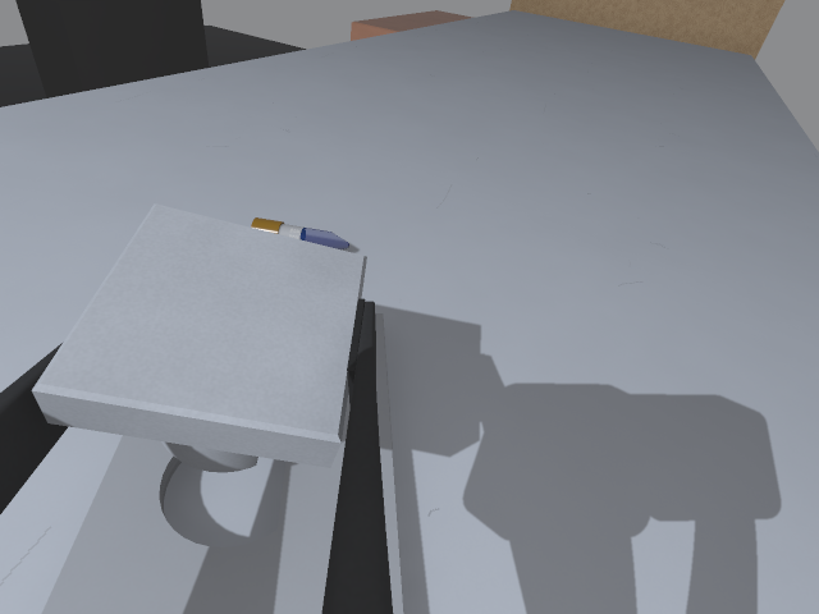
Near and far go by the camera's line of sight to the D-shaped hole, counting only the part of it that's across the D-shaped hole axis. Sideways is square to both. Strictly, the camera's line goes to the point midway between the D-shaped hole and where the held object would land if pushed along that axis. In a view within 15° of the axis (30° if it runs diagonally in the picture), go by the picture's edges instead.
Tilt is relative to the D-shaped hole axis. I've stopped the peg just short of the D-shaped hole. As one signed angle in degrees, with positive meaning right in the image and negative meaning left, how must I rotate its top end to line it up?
-6°

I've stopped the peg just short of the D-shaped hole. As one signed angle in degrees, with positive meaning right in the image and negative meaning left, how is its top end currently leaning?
6°

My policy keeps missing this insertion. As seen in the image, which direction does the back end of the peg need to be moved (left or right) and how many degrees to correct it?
Left, 6 degrees

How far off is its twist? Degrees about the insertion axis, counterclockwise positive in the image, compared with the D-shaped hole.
-5

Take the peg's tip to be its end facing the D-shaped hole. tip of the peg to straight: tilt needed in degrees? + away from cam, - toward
-13°

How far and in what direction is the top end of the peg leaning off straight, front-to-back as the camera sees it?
13° toward the camera

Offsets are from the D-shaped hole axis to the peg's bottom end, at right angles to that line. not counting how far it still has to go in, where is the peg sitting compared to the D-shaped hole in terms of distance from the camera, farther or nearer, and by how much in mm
farther, 9.8 mm

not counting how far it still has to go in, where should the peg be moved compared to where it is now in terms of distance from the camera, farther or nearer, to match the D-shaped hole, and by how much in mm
nearer, 9.8 mm

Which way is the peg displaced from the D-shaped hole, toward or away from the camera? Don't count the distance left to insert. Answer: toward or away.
away
